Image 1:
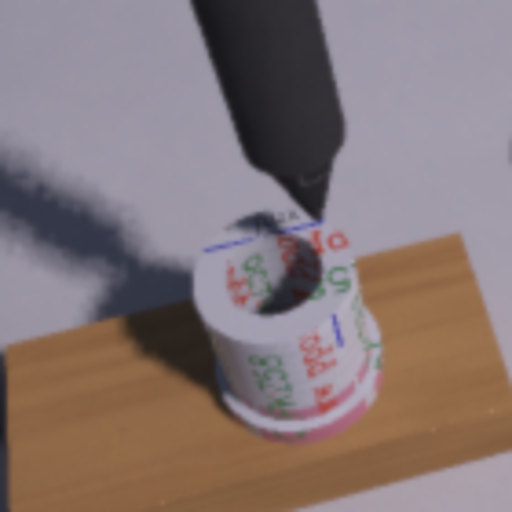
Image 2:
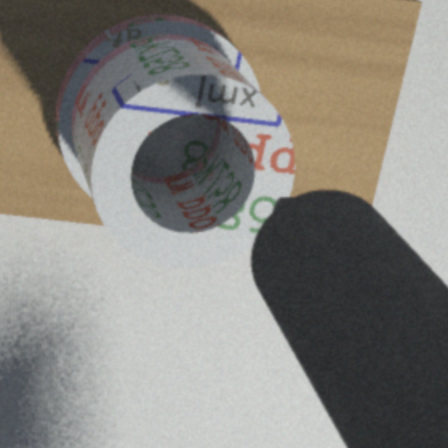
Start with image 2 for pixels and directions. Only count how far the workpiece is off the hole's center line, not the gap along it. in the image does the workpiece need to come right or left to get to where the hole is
left
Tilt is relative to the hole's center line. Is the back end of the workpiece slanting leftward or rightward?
It slants leftward.
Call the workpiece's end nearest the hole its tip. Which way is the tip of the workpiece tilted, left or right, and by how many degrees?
Right, 2 degrees
